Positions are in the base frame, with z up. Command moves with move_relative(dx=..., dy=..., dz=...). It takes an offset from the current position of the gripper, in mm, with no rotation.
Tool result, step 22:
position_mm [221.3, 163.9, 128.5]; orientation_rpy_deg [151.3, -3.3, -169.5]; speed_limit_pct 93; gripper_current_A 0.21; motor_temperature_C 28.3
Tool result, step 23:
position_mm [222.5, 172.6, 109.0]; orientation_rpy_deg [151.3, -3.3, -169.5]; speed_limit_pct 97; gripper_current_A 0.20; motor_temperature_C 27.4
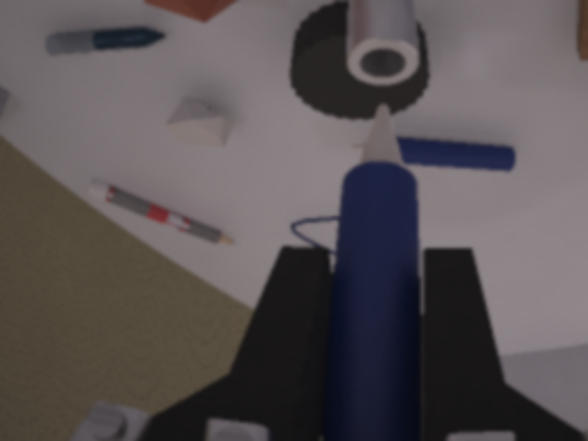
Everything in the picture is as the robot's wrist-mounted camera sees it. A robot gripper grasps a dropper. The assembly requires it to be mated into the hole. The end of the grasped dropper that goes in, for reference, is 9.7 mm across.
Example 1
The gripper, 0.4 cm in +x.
move_relative(dx=4.0, dy=0.0, dz=0.0)
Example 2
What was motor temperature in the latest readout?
27.4 C
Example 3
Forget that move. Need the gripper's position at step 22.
[221.3, 163.9, 128.5]
